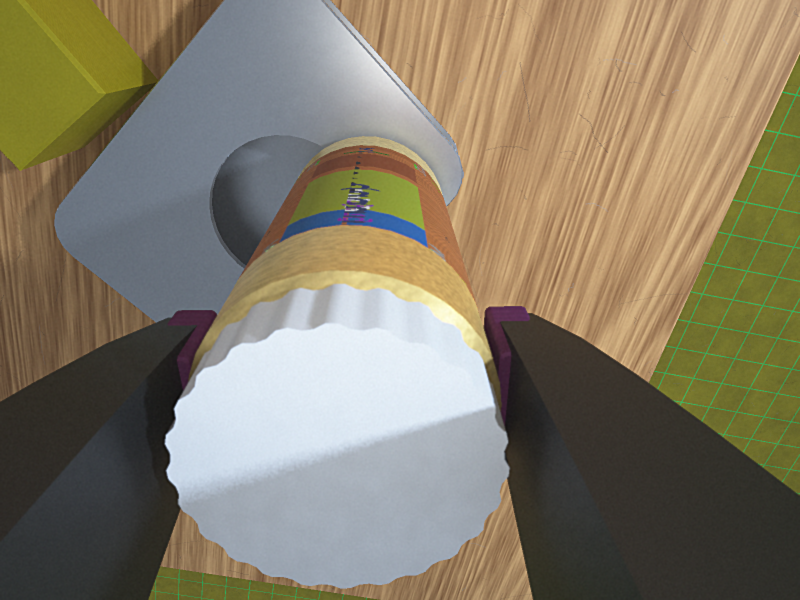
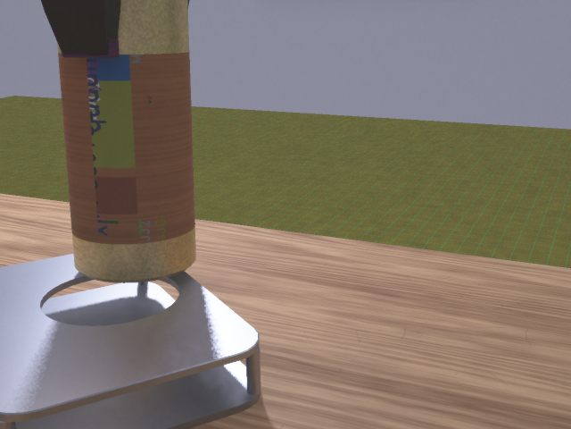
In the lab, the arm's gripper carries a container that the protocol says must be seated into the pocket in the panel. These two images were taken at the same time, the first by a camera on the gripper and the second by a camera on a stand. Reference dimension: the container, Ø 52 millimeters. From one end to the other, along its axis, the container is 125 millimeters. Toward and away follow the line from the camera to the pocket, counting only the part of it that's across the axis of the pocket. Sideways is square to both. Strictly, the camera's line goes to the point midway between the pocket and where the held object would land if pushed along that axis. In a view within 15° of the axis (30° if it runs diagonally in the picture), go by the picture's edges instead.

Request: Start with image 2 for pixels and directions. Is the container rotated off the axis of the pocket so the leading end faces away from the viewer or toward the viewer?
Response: toward
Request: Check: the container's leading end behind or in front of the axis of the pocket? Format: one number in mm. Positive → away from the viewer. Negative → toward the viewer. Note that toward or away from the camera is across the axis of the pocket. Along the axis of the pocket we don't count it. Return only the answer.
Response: 26
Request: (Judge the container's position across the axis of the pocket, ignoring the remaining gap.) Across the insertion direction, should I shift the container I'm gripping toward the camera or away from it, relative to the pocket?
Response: I should shift it toward the camera.
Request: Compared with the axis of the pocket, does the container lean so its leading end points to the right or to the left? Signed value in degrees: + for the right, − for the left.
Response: -1.4
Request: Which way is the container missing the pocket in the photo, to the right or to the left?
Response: It's missing it to the right.
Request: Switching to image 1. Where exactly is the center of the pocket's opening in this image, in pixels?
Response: (287, 214)
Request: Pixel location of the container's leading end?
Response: (368, 212)
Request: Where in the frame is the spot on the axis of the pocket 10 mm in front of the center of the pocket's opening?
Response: (281, 224)
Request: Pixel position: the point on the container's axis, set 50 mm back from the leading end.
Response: (362, 269)
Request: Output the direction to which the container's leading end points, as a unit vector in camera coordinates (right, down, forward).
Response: [-0.02, -0.44, 0.90]
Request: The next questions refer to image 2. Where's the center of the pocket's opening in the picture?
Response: (111, 295)
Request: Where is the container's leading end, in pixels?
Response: (136, 264)
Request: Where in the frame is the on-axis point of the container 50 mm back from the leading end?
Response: (130, 150)
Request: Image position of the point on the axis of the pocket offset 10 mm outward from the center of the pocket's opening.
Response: (109, 272)
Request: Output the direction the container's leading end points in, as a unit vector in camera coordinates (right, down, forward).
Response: [0.00, 0.97, 0.25]
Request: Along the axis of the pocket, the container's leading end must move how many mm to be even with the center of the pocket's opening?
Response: 3 mm
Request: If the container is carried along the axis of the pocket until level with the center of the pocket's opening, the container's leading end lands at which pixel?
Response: (136, 269)
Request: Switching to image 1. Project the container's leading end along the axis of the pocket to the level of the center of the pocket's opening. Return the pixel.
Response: (369, 210)
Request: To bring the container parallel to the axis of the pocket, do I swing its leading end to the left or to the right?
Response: right
